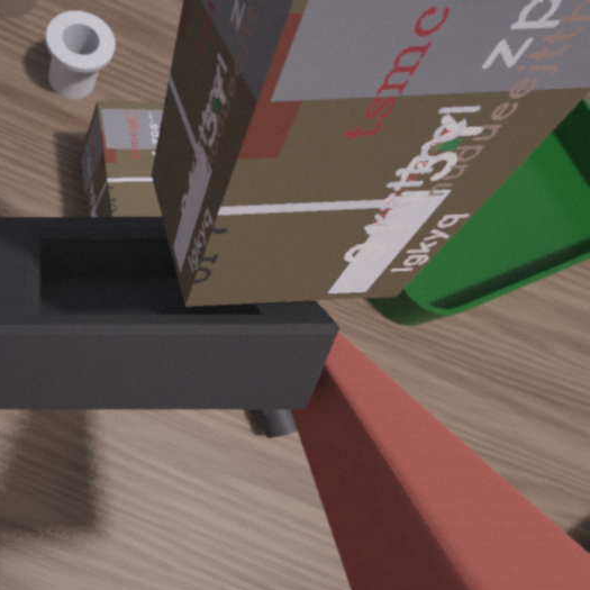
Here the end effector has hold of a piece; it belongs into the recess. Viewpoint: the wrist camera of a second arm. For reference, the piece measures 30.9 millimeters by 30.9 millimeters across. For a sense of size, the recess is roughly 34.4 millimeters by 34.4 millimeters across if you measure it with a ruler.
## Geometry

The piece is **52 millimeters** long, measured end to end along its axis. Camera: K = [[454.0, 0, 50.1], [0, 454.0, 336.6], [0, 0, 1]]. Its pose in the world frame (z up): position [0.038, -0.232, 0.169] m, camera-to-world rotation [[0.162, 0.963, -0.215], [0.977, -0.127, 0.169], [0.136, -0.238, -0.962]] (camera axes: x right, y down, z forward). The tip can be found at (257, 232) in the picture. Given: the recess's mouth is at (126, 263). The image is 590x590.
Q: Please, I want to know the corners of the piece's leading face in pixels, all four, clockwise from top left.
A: (155, 181), (312, 174), (383, 296), (188, 305)
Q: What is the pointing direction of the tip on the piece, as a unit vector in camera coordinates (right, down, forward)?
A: [0.02, 0.57, 0.82]
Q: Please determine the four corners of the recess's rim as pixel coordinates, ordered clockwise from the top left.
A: (40, 230), (193, 229), (245, 308), (35, 308)
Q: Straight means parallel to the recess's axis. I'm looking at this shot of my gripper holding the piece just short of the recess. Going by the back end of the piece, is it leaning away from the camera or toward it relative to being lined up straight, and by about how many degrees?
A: Toward the camera, 20°
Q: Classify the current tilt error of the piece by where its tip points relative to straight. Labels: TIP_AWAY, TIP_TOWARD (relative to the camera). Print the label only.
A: TIP_AWAY
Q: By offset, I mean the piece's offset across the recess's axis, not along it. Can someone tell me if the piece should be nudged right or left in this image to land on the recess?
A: It should be nudged left.
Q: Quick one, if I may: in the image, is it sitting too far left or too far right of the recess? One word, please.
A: right
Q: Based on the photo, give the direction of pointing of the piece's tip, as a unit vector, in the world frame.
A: [0.37, 0.09, -0.92]
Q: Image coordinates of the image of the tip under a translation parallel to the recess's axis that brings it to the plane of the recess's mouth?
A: (244, 283)
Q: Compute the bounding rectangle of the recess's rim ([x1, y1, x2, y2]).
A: [35, 229, 245, 308]
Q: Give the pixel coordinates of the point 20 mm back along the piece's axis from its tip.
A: (310, 117)
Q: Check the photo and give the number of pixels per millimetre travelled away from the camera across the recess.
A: 2.3
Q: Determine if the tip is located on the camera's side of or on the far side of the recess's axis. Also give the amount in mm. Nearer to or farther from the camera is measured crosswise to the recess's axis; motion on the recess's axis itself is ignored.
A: 2.3 mm to the camera's side
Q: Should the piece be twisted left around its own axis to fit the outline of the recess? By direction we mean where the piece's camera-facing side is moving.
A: Yes
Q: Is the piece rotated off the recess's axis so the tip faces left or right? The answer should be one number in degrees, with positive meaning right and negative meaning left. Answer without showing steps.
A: -5
